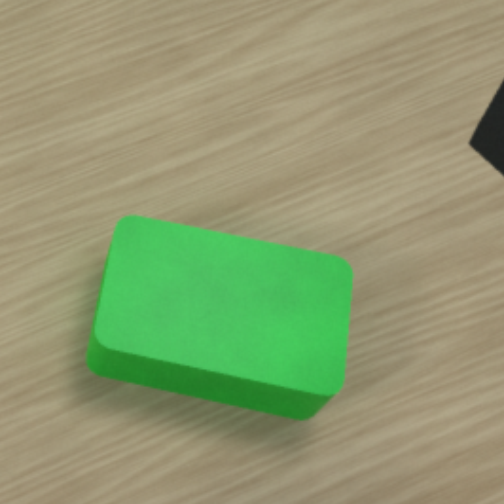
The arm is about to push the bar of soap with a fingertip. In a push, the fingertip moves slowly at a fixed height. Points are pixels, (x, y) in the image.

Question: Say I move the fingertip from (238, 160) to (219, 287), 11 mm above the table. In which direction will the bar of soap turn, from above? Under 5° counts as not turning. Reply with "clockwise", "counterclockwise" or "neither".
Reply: neither
